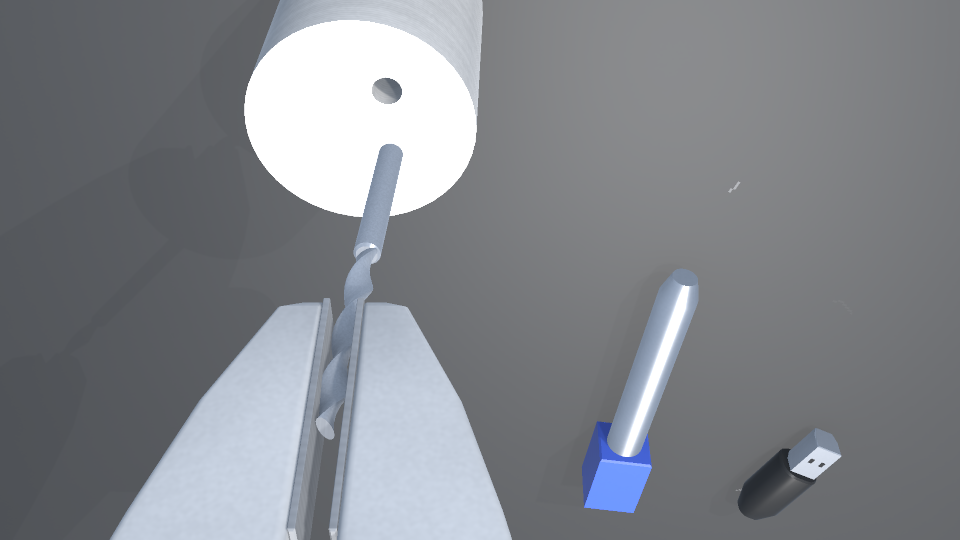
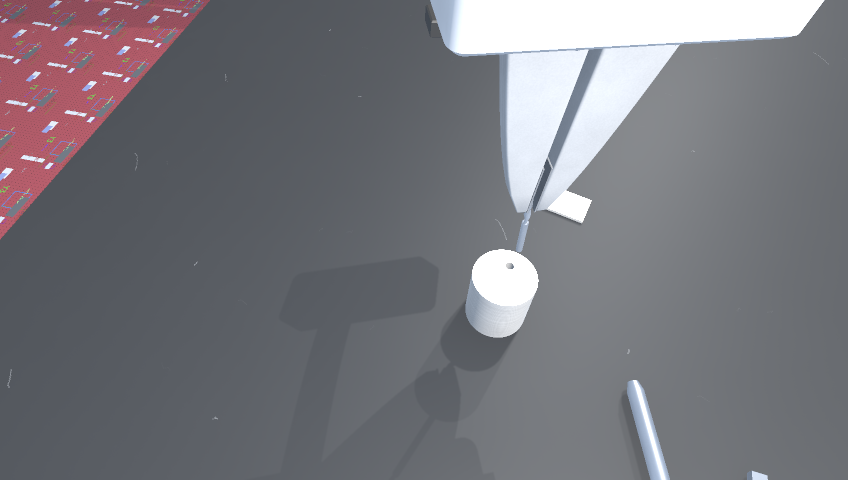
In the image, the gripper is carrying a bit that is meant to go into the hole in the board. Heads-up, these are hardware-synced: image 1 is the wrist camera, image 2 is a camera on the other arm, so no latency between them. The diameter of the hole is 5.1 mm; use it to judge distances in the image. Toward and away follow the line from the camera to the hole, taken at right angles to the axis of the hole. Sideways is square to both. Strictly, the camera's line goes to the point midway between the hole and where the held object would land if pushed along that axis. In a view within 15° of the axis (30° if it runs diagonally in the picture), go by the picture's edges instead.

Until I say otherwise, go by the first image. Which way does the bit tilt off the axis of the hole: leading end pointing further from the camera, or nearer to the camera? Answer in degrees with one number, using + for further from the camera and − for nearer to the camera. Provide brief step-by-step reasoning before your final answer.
Leading end at (391, 152)
50 mm back along its center line: (336, 383)
If it were straight, that would be at (352, 394)
The difference has a component of 8.1 px nearer to the camera
At about 5.76 px/mm, that's 8.1 / 5.76 = 1.4 mm
Its rear end leans asin(1.4 / 50) = 2° that way, so its leading end points further from the camera
Answer: 2
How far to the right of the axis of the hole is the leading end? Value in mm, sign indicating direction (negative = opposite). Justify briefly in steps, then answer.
Leading end at (391, 152), hole at (386, 91)
Gap along the axis ≈ 17.2 mm
Pushed straight in, it lands at (400, 93)
Its miss has a component of 14.2 px to the right
Scale that way ≈ 6.05 px/mm
Offset = 14.2 / 6.05 = 2.3 mm
Answer: 2.3
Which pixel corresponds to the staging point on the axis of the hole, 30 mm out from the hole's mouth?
(367, 200)
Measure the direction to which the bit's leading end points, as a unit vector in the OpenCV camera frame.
[0.06, -0.62, 0.78]
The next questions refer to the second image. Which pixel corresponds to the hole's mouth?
(509, 266)
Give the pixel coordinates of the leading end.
(518, 250)
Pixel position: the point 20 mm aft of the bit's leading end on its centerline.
(523, 228)
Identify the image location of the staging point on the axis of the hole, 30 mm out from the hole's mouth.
(518, 236)
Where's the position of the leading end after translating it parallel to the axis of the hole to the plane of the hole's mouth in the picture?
(513, 266)
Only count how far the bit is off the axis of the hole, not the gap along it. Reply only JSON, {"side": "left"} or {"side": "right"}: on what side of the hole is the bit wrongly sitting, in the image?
{"side": "right"}
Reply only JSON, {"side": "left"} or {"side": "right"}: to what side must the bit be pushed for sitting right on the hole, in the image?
{"side": "left"}
